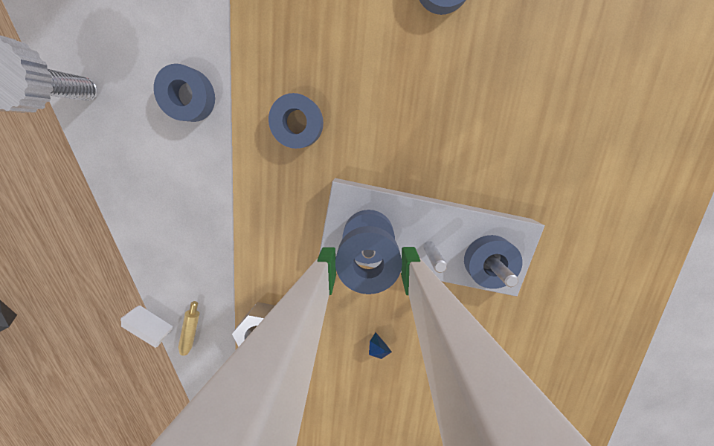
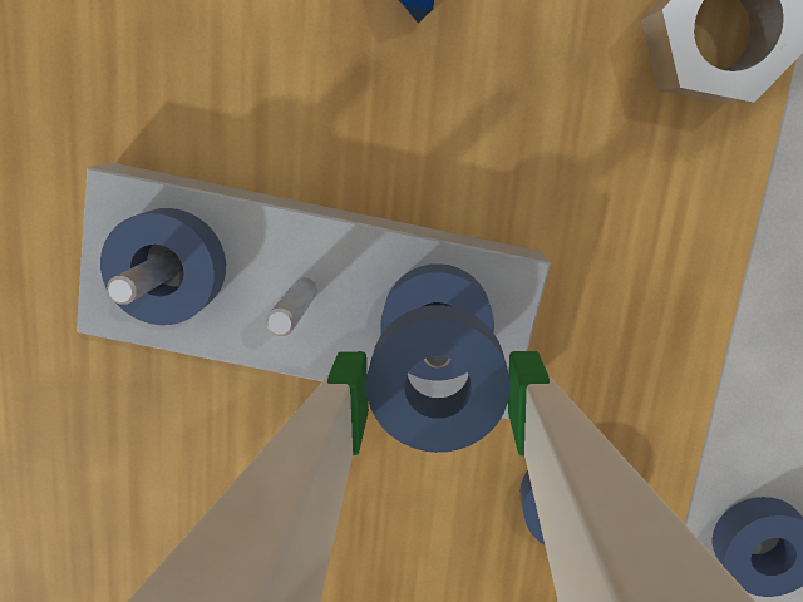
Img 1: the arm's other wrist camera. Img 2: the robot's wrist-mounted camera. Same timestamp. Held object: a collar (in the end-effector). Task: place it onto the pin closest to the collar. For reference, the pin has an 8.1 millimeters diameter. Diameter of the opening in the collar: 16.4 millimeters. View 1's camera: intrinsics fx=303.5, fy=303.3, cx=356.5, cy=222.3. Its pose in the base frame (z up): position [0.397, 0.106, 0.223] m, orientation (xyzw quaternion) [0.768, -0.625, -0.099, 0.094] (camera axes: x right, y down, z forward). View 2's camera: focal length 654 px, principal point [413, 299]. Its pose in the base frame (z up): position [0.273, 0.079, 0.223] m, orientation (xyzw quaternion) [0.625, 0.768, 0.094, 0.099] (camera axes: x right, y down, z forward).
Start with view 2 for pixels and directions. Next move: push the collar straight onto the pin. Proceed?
Yes. It's lined up and straight, so slide it straight on.
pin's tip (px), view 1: [368, 252]
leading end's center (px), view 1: [368, 255]
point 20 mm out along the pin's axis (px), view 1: [368, 266]
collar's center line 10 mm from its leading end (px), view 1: [368, 262]
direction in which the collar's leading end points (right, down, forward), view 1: [0.03, -0.27, 0.96]
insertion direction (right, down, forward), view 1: [0.03, -0.27, 0.96]
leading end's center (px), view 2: [437, 369]
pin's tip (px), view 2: [437, 355]
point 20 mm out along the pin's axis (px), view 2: [437, 384]
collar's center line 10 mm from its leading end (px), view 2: [437, 384]
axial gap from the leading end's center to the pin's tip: 7 mm
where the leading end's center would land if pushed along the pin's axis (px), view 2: [437, 358]
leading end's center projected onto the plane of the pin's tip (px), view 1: [368, 250]

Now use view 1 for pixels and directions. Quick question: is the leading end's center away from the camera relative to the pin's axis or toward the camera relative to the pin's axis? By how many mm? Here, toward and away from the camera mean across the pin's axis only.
1 mm toward
